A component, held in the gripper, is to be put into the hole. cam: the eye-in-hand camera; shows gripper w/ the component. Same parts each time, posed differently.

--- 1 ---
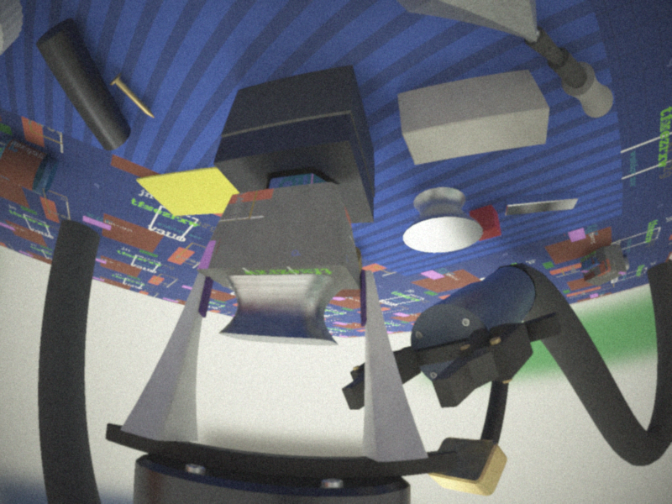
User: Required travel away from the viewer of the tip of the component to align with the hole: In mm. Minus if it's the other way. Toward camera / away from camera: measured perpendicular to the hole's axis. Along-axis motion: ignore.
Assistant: 0.7
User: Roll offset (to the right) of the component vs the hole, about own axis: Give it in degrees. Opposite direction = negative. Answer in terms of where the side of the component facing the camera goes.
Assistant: 0

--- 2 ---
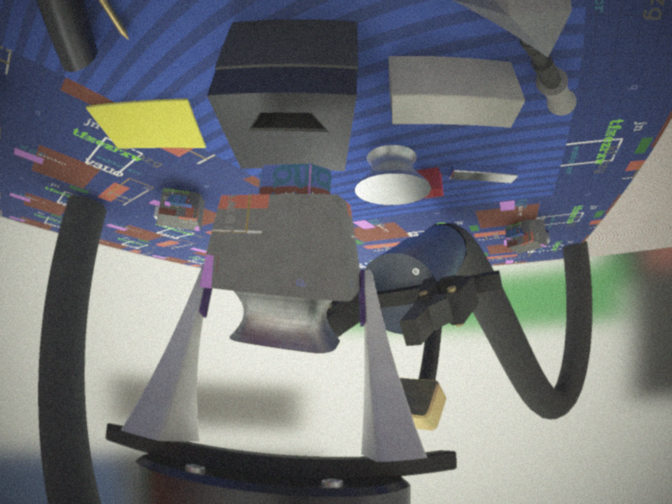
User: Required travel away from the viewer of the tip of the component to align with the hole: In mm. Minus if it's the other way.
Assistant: 5.6
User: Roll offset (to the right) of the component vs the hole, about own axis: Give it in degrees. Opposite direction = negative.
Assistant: -13

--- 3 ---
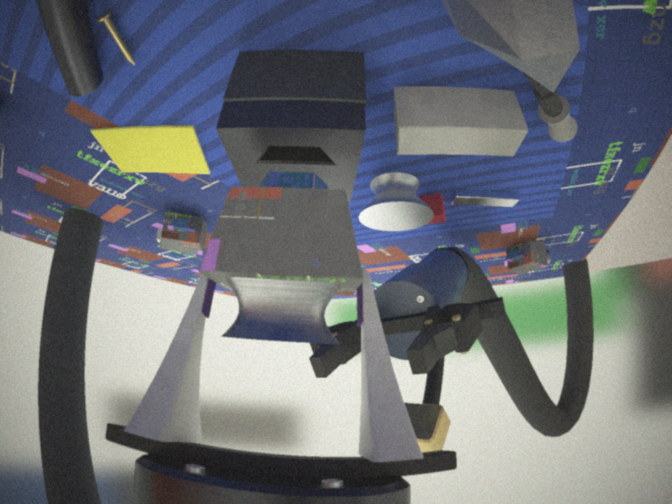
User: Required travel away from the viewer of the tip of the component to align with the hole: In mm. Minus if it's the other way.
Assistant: 0.0
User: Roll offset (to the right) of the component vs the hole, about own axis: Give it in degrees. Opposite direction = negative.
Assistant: 0

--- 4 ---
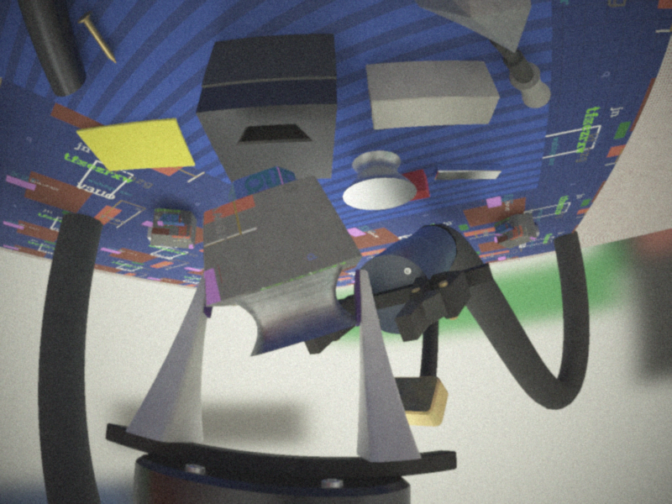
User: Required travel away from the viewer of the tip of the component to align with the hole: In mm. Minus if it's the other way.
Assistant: 2.8
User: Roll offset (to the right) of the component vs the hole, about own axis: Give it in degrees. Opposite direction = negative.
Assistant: -3

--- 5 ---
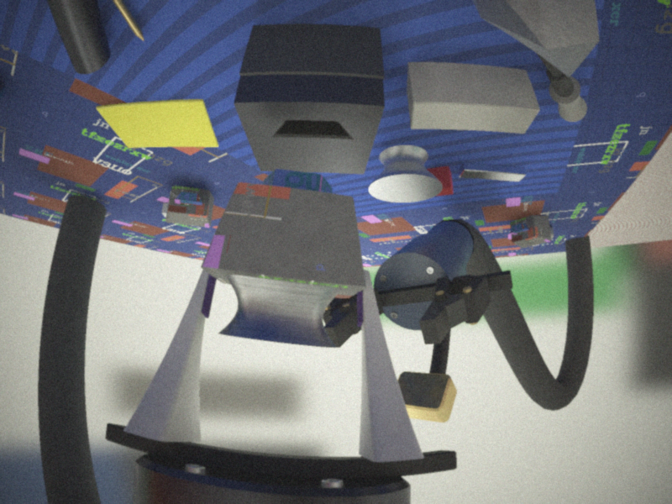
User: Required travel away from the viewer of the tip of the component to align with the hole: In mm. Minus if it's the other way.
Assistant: -2.5
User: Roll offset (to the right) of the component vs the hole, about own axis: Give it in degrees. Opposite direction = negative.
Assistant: 5

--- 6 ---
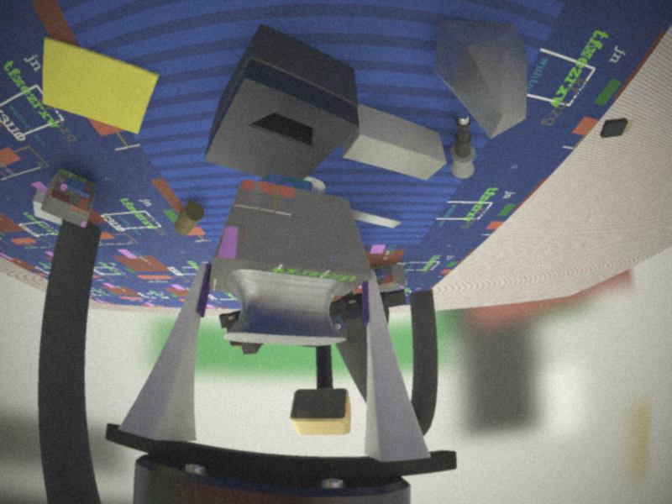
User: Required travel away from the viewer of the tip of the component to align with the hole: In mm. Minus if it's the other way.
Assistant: -1.6
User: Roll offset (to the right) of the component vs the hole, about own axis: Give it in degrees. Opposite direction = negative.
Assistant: -11

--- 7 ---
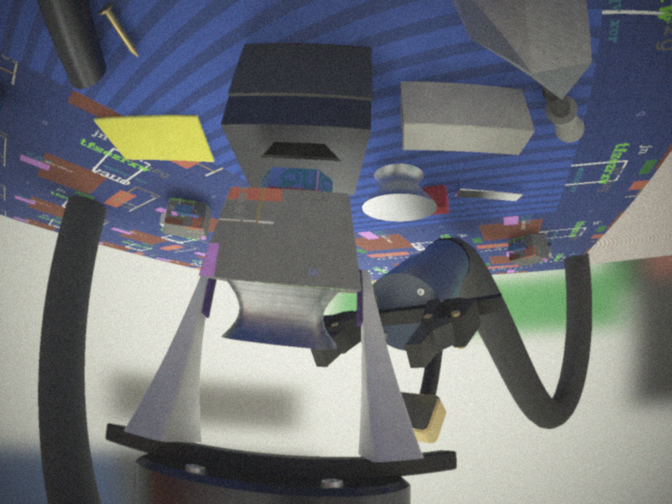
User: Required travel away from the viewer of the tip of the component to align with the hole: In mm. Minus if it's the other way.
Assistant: 4.5
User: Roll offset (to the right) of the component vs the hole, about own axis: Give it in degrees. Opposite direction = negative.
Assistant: -2

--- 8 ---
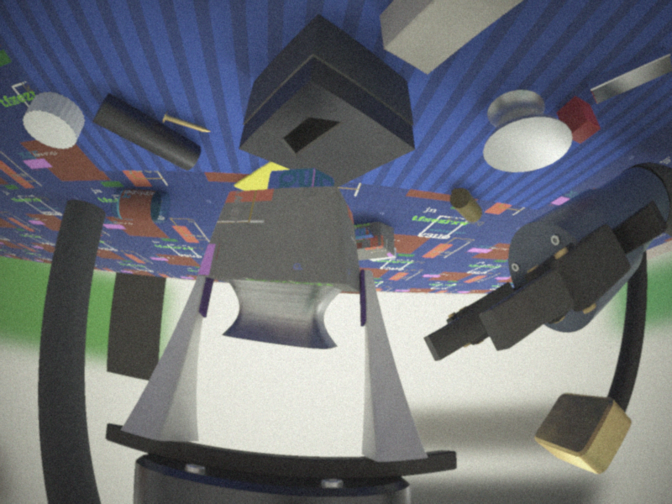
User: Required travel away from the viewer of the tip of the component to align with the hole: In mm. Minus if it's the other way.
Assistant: 3.6
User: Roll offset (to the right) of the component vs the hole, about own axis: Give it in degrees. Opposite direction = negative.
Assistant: 36
